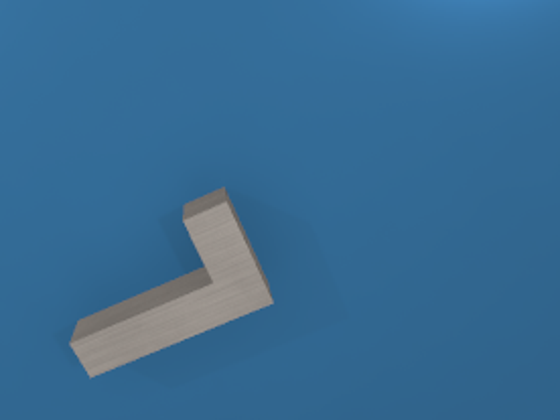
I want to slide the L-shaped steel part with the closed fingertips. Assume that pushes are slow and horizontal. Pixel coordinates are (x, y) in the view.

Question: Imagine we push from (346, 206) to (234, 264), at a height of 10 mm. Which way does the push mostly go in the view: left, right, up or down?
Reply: left

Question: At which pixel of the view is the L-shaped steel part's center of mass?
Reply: (182, 293)

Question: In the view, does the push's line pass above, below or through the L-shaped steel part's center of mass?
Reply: Through it

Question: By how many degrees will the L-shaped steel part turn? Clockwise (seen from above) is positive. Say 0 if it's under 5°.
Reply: 0
